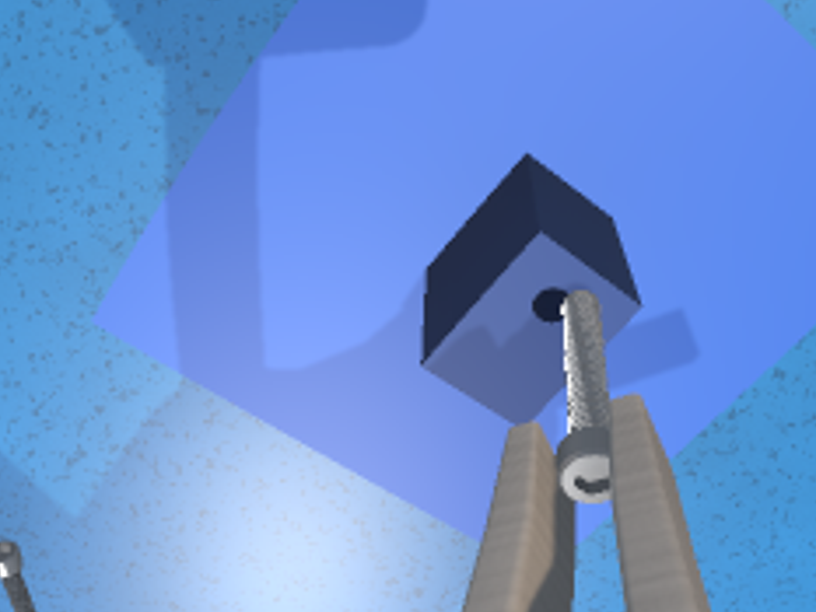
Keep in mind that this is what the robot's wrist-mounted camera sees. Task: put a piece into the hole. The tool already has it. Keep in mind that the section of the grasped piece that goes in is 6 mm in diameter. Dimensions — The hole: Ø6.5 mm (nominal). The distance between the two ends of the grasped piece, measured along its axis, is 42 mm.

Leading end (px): (581, 304)
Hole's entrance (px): (552, 305)
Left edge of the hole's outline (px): (532, 309)
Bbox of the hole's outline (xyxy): [532, 287, 572, 322]
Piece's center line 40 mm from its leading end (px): (593, 470)
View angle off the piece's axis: 32 degrees
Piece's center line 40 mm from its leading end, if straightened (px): (614, 456)
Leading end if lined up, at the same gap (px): (554, 315)
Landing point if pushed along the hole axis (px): (579, 294)

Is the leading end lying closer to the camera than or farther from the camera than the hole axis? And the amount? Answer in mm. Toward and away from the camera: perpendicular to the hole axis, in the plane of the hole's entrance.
Closer, 0.9 mm

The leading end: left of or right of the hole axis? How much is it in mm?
Right, 4.5 mm

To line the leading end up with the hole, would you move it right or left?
Left

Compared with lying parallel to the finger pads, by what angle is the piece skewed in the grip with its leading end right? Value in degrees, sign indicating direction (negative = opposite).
-3

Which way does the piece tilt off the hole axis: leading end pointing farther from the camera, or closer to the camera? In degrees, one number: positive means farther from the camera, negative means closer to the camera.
-2

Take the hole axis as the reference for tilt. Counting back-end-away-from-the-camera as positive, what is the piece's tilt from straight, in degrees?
2 degrees
